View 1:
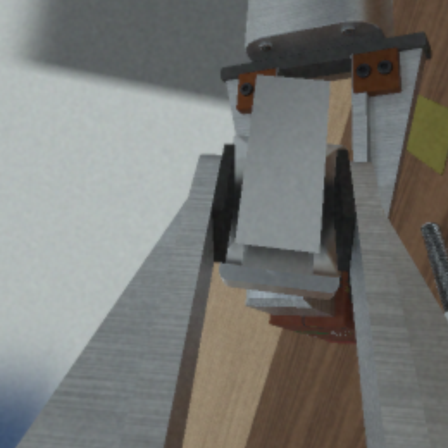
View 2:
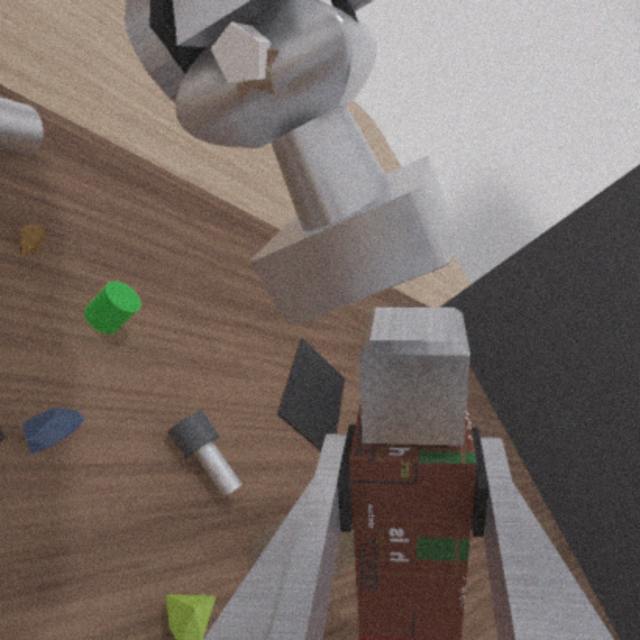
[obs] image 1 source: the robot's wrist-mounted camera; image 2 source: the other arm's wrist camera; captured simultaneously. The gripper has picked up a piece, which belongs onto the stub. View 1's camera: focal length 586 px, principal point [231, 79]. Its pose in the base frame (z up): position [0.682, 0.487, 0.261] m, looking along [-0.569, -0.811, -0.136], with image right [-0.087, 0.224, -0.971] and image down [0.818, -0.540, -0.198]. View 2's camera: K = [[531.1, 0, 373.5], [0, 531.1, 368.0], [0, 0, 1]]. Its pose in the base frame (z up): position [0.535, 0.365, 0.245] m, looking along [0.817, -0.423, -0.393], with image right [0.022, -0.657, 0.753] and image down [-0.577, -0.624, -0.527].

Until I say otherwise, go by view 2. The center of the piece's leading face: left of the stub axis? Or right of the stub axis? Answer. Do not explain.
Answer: left
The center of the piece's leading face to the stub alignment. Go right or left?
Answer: right
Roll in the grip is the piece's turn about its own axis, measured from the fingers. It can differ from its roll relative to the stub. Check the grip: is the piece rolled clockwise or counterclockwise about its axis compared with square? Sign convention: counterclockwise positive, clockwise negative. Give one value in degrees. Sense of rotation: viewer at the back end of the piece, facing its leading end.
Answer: -3
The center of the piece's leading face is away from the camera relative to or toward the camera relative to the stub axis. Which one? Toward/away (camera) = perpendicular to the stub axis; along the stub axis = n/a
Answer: toward
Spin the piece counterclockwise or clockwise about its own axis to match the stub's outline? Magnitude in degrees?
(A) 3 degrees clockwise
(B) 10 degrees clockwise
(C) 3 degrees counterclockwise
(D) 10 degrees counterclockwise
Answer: C
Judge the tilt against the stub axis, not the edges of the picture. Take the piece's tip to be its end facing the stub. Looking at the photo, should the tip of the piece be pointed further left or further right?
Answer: It should be pointed further left.
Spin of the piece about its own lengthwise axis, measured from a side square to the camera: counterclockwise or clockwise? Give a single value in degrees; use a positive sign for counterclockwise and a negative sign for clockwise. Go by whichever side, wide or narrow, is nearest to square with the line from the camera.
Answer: -14
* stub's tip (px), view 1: [276, 268]
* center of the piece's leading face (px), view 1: [282, 236]
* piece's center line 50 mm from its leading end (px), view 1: [284, 178]
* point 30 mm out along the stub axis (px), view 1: [230, 245]
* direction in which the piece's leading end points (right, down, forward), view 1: [0.07, 0.47, 0.88]
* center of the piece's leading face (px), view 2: [375, 267]
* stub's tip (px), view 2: [414, 322]
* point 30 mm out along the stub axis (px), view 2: [416, 165]
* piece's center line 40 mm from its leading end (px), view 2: [266, 31]
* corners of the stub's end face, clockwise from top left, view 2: [376, 307], [453, 307], [459, 341], [370, 340]
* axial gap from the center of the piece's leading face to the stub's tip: 0.0134 m
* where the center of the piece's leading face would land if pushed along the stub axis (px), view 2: [376, 334]
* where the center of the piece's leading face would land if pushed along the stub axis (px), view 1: [300, 247]
